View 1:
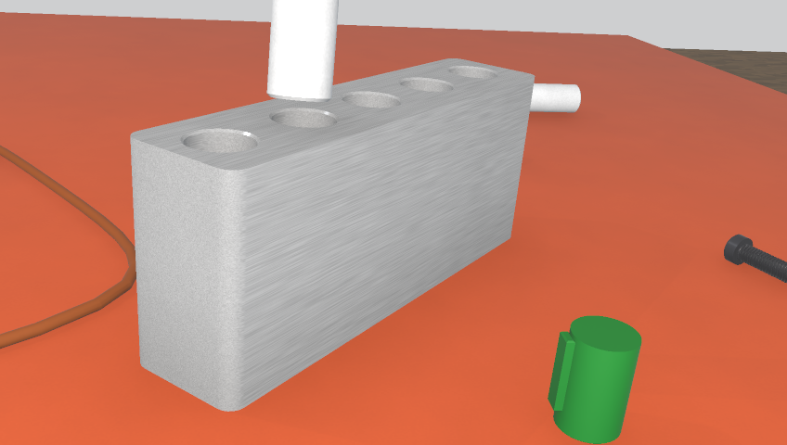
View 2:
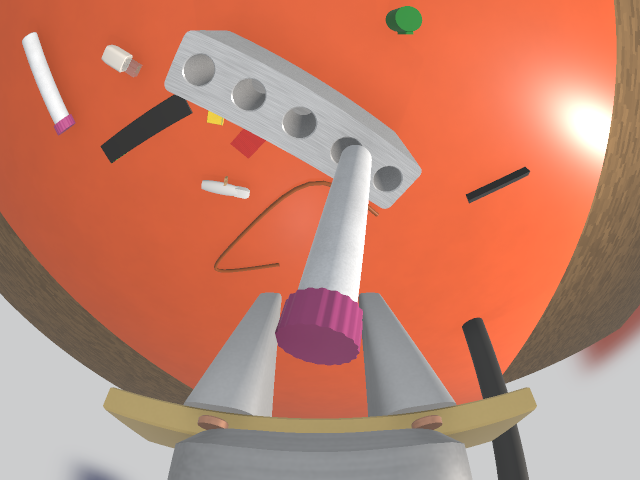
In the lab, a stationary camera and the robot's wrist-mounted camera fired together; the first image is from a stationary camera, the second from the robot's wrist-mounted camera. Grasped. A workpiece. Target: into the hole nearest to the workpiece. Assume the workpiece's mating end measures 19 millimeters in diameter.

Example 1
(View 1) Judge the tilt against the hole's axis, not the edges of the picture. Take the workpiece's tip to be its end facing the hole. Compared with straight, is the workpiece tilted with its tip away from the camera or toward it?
It's tilted with its tip toward the camera.
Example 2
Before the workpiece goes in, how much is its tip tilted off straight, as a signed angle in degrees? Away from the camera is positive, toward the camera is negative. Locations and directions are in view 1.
-11°
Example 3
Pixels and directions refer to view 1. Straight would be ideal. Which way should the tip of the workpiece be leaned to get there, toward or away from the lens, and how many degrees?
Away from the lens, 11°
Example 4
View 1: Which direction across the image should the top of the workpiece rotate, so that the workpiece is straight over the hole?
Left
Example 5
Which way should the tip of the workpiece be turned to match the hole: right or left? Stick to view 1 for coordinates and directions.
Right
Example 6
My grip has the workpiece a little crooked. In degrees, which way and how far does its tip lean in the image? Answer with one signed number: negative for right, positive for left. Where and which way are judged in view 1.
2°
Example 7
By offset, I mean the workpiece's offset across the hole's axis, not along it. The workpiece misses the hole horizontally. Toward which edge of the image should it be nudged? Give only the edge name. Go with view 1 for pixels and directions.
right
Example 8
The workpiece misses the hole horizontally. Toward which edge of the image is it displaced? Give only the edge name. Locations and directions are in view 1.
left
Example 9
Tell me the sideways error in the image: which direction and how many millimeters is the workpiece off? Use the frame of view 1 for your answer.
Left, 2 mm
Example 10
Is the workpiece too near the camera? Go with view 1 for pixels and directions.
Yes
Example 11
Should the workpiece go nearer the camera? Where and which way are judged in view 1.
No
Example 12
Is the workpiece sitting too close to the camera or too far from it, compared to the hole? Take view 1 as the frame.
Too close
